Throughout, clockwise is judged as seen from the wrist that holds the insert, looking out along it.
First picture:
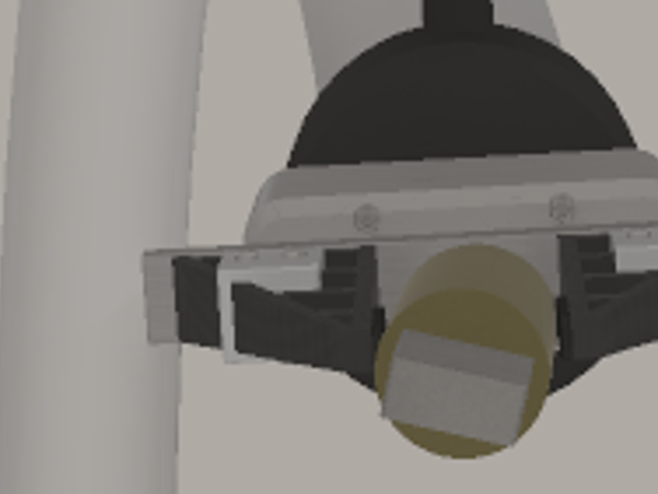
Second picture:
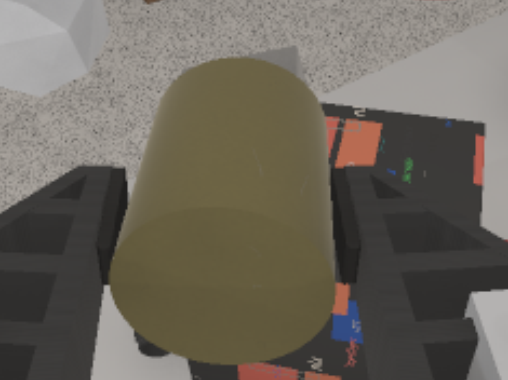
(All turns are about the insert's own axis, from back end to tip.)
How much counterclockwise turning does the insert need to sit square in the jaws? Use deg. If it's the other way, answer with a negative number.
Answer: -15

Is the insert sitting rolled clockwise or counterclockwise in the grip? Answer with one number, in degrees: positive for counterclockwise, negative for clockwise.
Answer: 15
